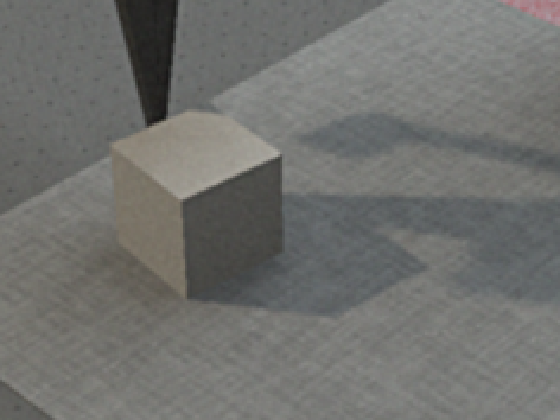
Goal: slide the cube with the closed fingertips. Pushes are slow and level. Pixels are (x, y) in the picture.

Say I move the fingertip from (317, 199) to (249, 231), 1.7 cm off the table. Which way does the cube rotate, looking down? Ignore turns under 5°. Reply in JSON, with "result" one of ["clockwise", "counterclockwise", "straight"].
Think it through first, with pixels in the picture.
In the picture, it goes mostly left.
The center of mass is at (197, 199). Projected to the push's height, it's at (198, 217).
The push's line passes below the center of mass.
Pushing left, below the center of mass, turns it clockwise.
Answer: {"result": "clockwise"}
